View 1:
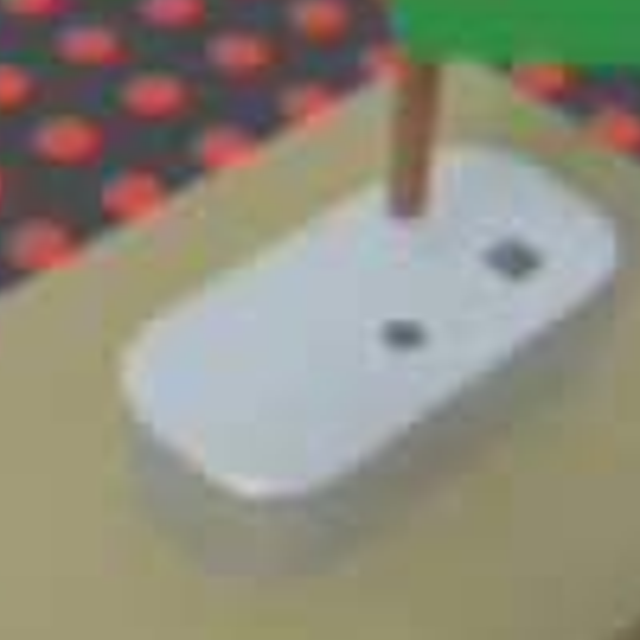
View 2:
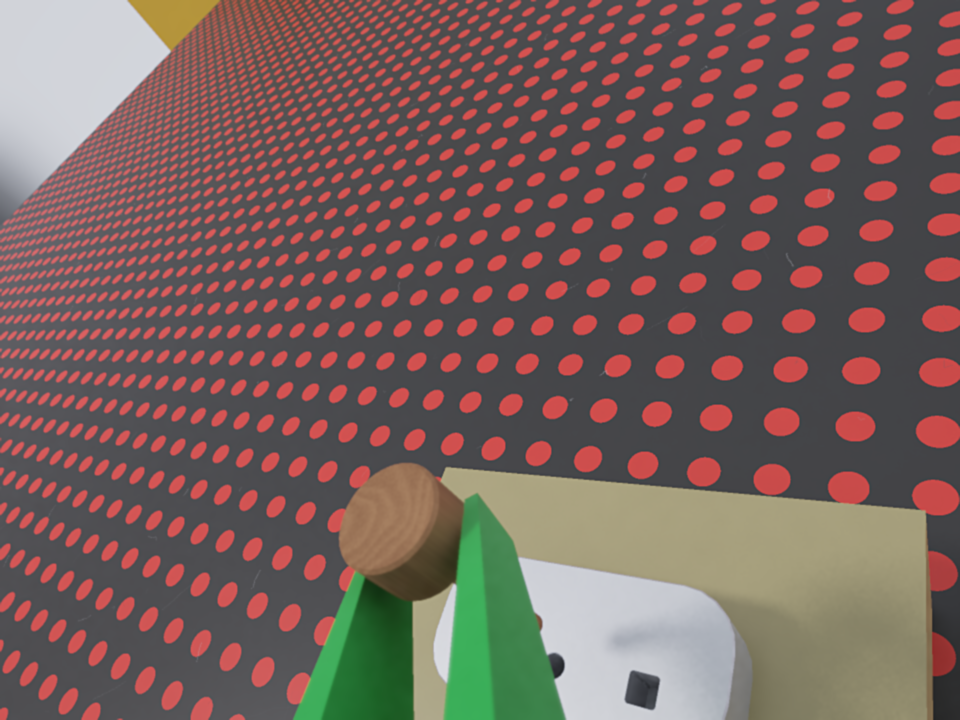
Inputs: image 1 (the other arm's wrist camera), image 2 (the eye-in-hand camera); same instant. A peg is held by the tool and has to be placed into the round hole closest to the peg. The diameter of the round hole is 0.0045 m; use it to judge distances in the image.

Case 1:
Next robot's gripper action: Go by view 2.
Move the peg 2.5 mm to the left and 2.2 mm toward the bottom of the picture. Then push it straight in.
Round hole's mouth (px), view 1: (405, 333)
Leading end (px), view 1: (405, 212)
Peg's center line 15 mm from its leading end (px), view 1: (417, 94)
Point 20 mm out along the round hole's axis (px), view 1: (421, 186)
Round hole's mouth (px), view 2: (553, 665)
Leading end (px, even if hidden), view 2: (533, 626)
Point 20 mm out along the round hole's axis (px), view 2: (505, 630)
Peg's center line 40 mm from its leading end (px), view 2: (404, 528)
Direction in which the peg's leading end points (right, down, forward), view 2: [0.48, 0.58, 0.66]
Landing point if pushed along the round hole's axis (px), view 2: (564, 651)
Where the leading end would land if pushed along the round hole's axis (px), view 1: (394, 311)
